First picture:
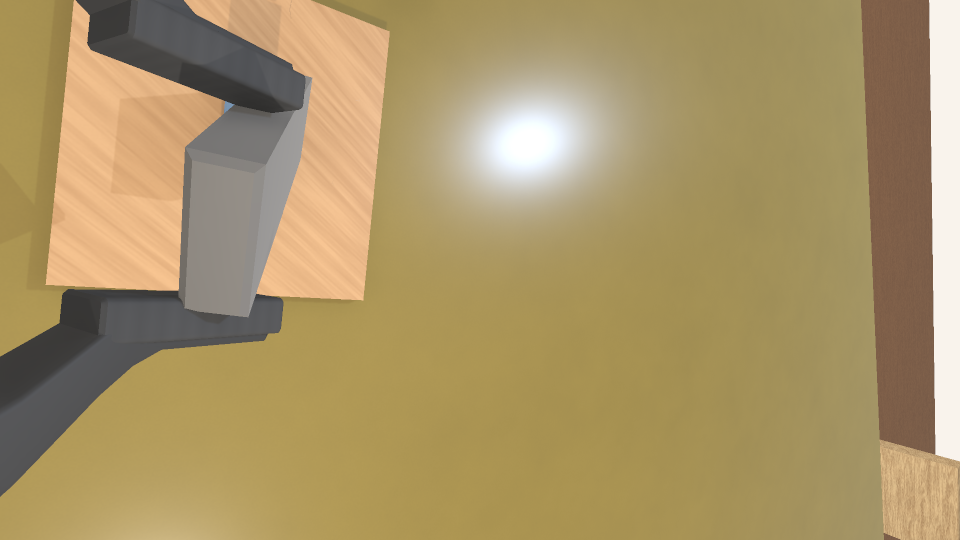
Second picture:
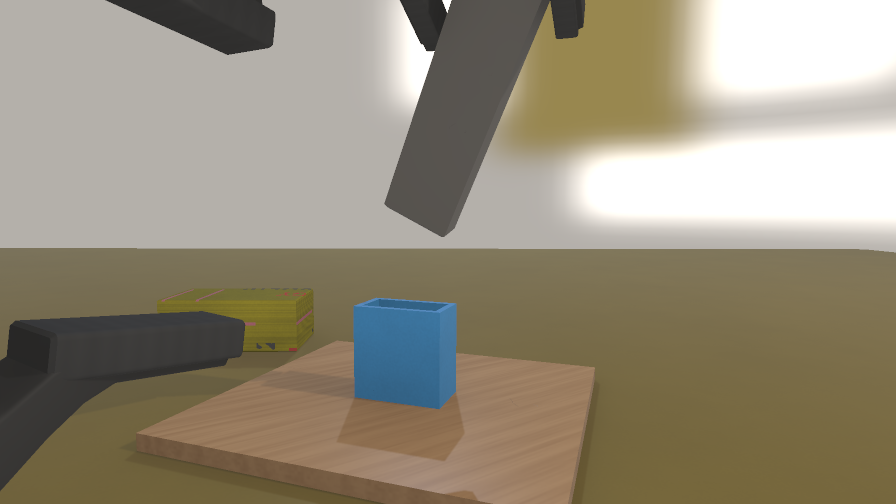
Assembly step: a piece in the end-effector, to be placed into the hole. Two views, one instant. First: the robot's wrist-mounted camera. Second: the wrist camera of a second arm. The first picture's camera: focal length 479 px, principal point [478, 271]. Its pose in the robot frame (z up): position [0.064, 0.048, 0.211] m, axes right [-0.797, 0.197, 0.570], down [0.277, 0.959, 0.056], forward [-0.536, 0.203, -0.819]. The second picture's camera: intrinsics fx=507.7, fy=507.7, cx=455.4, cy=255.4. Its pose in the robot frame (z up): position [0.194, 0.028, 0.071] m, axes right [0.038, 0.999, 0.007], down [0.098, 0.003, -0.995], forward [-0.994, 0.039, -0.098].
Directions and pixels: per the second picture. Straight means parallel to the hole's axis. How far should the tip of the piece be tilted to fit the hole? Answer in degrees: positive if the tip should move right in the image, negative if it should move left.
+18°
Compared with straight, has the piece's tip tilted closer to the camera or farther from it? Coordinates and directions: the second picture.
Farther from the camera.
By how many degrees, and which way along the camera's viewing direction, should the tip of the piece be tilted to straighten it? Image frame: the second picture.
26° toward the camera
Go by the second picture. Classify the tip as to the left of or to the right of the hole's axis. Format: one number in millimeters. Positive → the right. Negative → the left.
4.4
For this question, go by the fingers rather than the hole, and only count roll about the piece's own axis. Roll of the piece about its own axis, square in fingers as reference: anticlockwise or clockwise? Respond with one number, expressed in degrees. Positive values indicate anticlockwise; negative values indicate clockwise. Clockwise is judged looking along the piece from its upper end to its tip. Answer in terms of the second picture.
-4
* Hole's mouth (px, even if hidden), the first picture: [262, 120]
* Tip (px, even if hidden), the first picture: [289, 115]
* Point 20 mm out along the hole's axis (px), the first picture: [276, 106]
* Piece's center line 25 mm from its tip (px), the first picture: [278, 135]
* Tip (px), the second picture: [418, 219]
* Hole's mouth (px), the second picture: [405, 304]
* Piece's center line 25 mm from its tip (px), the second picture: [443, 152]
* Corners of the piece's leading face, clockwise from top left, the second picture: [387, 207], [397, 202], [449, 230], [441, 237]
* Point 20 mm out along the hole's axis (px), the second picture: [405, 246]
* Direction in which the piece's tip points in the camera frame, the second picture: [-0.35, 0.81, 0.48]
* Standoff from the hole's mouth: 29.3 mm
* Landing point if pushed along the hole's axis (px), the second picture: [418, 304]
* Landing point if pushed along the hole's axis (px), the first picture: [268, 133]
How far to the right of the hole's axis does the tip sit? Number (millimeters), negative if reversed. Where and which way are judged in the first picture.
1.5
